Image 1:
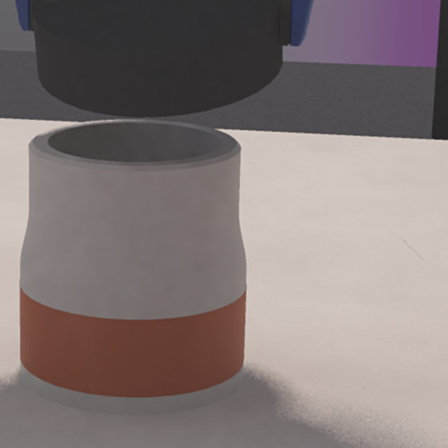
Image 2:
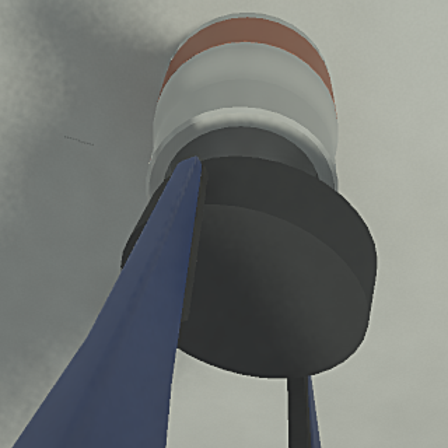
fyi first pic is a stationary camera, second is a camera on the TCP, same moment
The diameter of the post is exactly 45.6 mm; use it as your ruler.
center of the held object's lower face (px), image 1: (159, 64)
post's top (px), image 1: (134, 141)
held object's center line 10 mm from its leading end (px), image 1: (157, 20)
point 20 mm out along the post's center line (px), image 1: (135, 48)
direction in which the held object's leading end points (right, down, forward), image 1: [0.09, 0.87, 0.49]
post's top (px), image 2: (241, 197)
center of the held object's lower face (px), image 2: (257, 252)
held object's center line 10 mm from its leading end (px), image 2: (246, 285)
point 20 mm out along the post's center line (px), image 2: (238, 251)
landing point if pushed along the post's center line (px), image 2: (258, 209)
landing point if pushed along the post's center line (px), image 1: (158, 140)
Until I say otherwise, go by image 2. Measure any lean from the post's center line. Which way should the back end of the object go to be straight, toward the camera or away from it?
Toward the camera, by 6°.
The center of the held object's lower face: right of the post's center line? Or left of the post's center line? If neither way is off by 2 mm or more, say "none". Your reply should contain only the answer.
right
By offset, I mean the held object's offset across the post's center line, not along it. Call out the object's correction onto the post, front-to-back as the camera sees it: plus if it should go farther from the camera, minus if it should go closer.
-3.1 mm
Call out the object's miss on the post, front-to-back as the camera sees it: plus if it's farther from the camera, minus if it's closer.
+3.1 mm
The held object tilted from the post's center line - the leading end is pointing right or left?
right
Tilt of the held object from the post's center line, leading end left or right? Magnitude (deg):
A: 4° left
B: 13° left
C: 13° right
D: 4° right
C
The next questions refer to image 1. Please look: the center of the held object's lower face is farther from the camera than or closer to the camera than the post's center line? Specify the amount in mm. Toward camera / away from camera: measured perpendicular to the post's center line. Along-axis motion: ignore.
farther, 1.0 mm
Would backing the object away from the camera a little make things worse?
Yes
